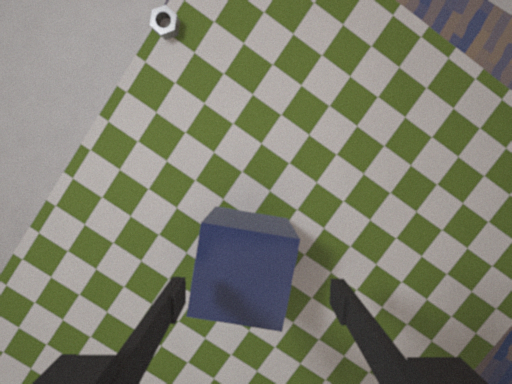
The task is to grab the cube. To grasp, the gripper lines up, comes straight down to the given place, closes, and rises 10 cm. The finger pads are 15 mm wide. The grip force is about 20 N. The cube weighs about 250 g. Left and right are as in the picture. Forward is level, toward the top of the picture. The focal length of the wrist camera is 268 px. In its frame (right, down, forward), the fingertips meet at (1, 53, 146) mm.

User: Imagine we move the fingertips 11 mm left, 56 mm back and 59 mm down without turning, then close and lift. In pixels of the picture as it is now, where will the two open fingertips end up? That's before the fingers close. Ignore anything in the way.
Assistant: (193, 322) and (293, 323)

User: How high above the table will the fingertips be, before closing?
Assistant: 36 mm

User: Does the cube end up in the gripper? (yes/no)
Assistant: no

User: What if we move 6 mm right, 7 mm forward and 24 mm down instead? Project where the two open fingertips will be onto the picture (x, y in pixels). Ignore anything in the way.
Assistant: (205, 261) and (329, 262)

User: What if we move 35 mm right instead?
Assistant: (250, 289) and (393, 290)

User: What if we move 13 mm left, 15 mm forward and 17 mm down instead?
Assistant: (169, 252) and (300, 253)

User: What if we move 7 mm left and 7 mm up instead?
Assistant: (168, 295) and (319, 297)
